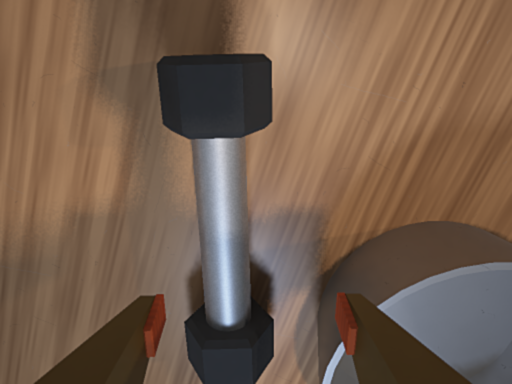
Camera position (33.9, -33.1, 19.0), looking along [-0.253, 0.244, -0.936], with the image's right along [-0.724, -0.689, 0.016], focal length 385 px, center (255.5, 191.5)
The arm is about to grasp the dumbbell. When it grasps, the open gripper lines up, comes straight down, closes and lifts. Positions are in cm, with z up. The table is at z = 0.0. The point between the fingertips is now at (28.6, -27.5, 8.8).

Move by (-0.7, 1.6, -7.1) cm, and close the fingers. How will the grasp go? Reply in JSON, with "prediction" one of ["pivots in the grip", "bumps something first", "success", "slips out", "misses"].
{"prediction": "success"}
